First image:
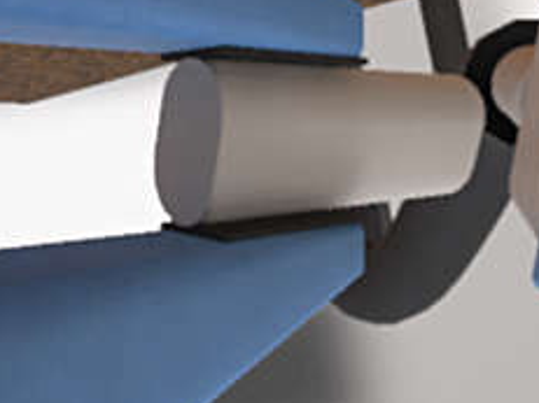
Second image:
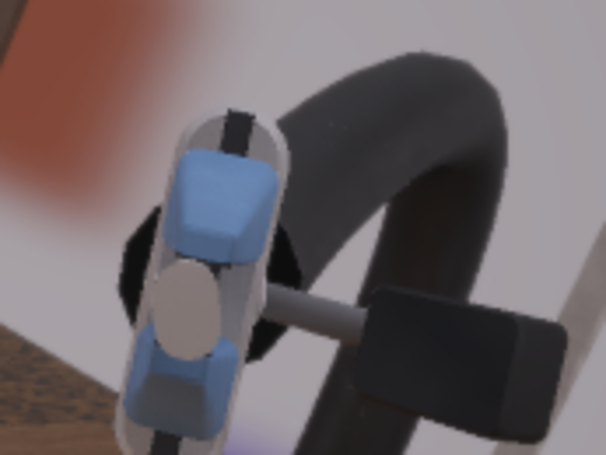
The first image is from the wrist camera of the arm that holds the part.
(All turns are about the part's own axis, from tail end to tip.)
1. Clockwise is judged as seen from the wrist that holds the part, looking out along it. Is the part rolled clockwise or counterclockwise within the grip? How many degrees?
Clockwise, 16°
